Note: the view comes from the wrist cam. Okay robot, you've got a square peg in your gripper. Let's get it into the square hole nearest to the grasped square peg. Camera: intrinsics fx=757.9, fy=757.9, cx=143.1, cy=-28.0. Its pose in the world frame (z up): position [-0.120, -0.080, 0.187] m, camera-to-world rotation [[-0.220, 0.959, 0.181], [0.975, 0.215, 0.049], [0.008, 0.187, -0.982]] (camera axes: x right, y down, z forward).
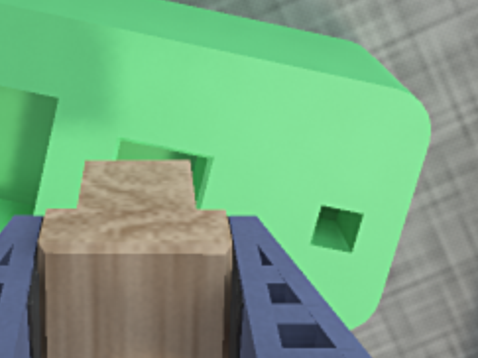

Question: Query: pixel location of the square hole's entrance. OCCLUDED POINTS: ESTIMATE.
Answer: [154, 191]
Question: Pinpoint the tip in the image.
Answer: [137, 208]
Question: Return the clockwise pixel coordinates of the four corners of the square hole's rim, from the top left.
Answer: [120, 141], [208, 160], [187, 240], [101, 223]
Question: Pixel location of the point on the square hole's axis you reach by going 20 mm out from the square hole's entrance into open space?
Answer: [157, 241]
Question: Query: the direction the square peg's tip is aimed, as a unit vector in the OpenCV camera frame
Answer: [0.00, -0.20, 0.98]
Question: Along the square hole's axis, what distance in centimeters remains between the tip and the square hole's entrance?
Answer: 2.94 cm
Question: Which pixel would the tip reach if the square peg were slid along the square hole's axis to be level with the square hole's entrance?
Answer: [137, 140]
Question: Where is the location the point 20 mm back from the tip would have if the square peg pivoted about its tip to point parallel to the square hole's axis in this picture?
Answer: [137, 275]
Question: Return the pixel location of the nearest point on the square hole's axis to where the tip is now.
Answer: [158, 270]
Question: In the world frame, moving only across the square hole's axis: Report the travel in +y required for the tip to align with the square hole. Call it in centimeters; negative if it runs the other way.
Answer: 0.62
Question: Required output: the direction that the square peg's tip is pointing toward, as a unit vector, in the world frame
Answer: [-0.01, 0.01, -1.00]
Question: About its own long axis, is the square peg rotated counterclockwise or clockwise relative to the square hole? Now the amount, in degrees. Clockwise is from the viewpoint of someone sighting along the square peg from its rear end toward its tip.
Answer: 12° counterclockwise
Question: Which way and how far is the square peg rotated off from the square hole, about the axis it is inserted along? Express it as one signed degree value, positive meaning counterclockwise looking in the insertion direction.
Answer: +12°
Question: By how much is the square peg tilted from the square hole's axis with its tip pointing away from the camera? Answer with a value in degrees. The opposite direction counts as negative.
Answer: -1
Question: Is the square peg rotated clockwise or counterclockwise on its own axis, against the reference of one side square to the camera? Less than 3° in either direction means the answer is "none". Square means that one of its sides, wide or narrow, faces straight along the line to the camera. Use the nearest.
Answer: none
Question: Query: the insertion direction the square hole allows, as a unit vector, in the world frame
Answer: [0.00, 0.00, -1.00]
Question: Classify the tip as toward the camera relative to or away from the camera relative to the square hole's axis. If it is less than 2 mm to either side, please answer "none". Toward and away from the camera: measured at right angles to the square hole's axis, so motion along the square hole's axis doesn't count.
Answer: toward
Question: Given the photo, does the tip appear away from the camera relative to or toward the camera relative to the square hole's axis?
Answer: toward
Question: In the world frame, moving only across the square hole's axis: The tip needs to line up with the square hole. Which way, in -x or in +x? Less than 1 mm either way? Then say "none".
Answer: +x
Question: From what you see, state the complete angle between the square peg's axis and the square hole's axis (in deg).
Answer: 1
